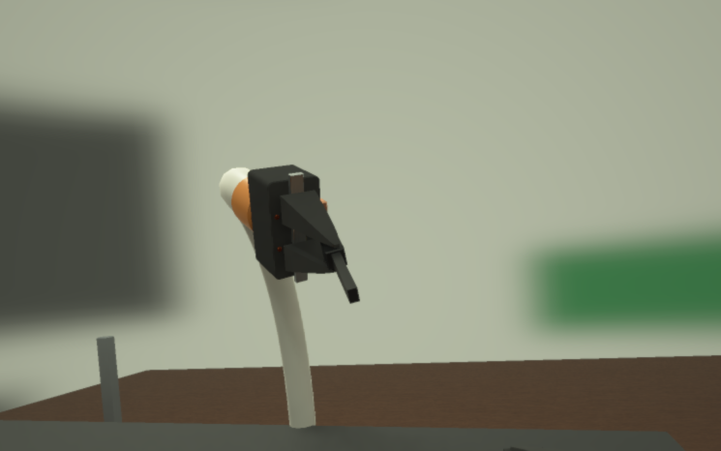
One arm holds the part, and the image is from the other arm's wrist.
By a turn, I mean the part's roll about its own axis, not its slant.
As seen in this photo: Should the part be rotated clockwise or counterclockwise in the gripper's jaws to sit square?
clockwise
